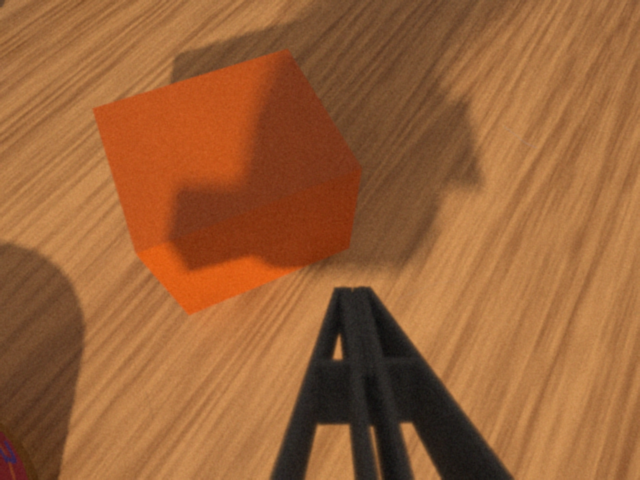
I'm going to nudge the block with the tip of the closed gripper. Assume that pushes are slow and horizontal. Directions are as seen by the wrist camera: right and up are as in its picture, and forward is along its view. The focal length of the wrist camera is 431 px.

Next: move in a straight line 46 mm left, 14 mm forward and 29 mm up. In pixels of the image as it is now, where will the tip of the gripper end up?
[190, 199]

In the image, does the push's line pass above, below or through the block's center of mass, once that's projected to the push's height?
Below it

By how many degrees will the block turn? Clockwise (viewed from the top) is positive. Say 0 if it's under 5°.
32
